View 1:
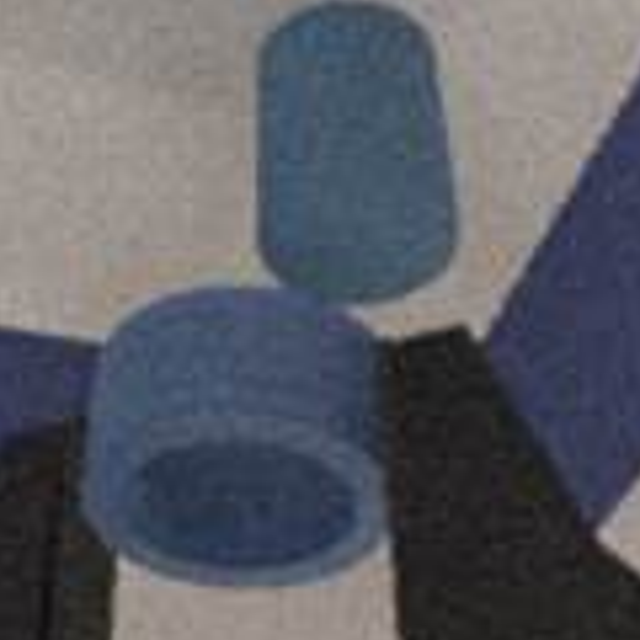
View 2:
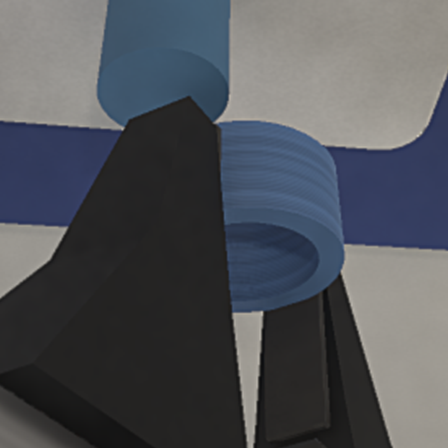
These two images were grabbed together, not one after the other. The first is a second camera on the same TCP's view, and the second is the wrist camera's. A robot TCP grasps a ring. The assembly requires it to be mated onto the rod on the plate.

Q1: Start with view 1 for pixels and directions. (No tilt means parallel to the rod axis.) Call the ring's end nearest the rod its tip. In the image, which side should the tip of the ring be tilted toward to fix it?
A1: Left
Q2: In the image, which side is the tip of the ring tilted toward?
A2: Right
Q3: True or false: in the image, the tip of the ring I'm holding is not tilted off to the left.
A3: True
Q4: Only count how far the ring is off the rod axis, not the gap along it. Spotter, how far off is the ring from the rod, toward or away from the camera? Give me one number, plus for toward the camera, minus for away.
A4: -8.0 mm
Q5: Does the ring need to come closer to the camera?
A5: Yes.
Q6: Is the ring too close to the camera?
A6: No.
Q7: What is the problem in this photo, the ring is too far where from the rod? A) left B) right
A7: A
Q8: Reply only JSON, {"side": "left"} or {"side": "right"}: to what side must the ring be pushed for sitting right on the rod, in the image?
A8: {"side": "right"}
